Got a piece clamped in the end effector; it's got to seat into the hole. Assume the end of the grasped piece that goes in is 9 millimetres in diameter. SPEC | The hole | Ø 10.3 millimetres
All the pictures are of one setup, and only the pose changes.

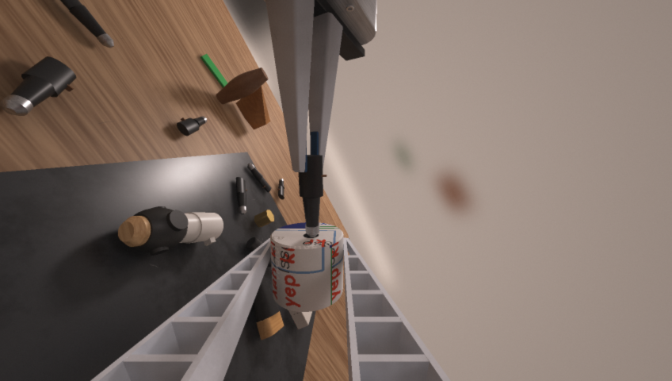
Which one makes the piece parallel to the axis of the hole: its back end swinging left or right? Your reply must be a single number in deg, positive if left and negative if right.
-1
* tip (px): (312, 236)

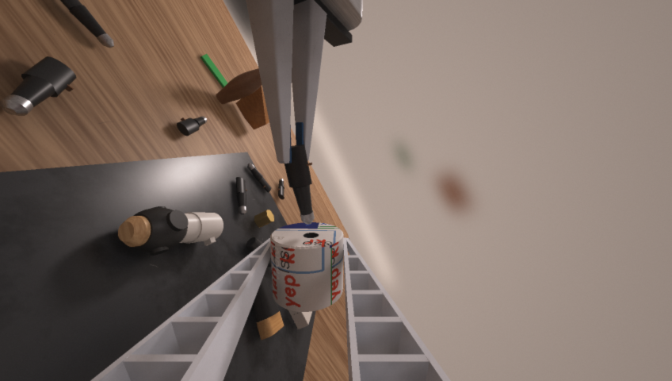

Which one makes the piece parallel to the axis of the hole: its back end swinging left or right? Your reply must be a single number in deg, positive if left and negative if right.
-10
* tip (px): (308, 223)

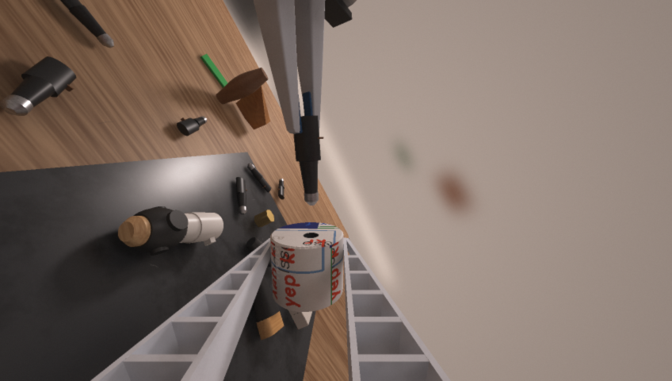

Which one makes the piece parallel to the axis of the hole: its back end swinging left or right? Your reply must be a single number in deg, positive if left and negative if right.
-4
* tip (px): (312, 204)

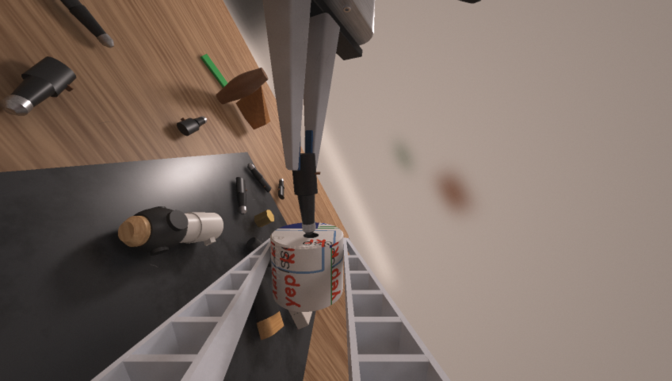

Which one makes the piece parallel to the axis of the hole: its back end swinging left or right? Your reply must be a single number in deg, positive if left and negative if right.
-3
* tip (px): (309, 233)

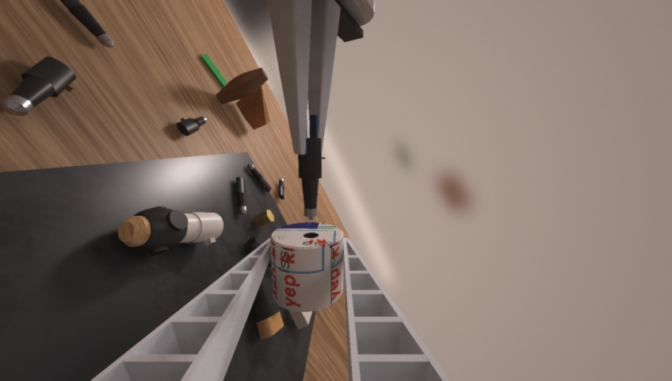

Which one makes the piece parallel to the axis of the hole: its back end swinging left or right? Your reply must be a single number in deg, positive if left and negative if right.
0
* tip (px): (310, 219)

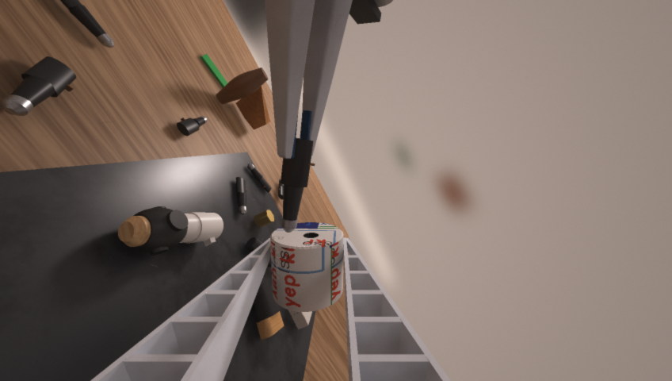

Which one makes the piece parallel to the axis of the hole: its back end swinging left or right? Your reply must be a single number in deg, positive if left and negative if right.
8
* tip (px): (288, 231)

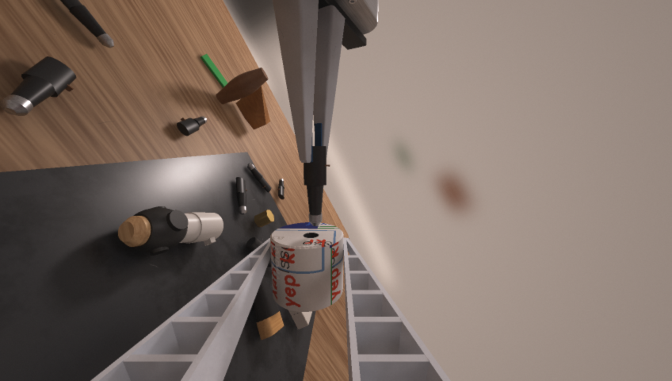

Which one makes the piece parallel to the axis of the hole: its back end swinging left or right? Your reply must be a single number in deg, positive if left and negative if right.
0
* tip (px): (315, 225)

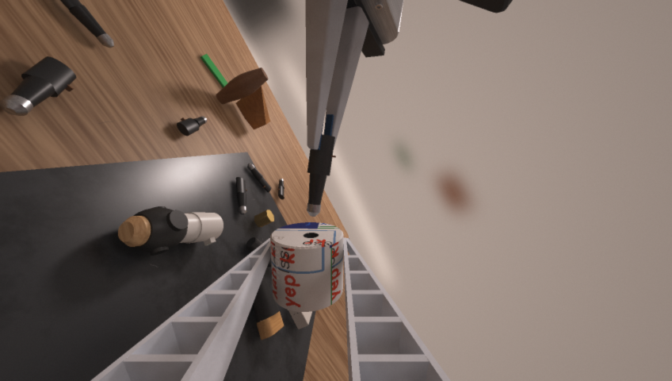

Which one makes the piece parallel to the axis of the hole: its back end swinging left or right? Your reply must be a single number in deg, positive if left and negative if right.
8
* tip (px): (312, 215)
